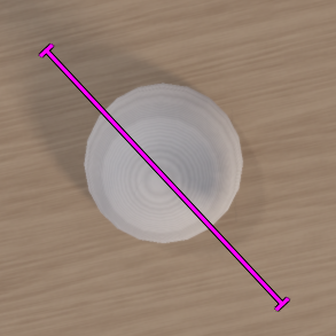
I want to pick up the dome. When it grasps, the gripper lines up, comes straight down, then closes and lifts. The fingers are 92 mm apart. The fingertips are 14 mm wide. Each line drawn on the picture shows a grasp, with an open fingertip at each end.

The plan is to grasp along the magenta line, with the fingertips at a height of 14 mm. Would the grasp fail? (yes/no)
yes
